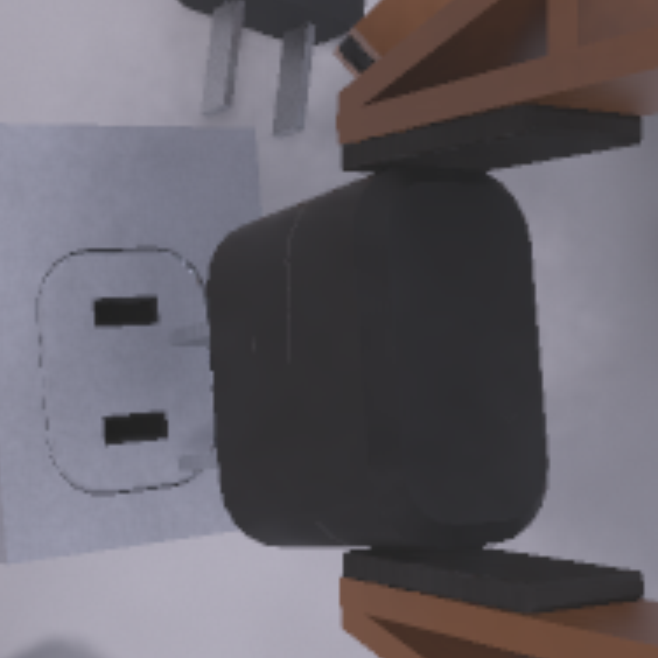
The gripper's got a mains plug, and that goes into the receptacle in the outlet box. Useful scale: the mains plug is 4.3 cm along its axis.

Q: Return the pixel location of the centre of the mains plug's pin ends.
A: (199, 400)
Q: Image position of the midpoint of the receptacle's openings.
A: (131, 369)
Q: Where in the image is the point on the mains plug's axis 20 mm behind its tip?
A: (304, 381)
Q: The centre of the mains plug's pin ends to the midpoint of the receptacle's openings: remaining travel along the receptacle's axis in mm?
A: 11.8 mm
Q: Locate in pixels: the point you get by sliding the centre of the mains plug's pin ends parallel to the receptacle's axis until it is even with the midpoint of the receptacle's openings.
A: (144, 403)
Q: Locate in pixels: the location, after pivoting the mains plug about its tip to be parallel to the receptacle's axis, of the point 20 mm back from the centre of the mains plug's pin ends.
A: (314, 394)
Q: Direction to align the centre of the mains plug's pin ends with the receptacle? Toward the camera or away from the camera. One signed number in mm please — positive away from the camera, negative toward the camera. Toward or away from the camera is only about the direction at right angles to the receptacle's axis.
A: -1.3
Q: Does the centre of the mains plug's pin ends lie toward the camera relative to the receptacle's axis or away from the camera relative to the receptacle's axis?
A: away
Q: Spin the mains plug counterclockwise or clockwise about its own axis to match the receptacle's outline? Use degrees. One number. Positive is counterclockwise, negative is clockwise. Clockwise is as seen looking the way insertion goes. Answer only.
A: 3
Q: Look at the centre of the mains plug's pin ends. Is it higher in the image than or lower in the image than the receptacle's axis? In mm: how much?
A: 3.8 mm lower
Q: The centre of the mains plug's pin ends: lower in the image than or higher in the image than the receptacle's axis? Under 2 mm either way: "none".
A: lower
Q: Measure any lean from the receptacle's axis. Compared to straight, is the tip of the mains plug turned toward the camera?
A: No
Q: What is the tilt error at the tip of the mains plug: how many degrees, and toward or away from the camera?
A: 3° away from the camera
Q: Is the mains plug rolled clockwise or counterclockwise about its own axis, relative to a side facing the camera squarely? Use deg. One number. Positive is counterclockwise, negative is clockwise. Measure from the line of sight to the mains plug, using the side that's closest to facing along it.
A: -8
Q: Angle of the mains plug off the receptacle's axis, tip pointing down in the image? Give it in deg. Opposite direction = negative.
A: 4
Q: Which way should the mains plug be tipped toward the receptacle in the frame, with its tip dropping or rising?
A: rising
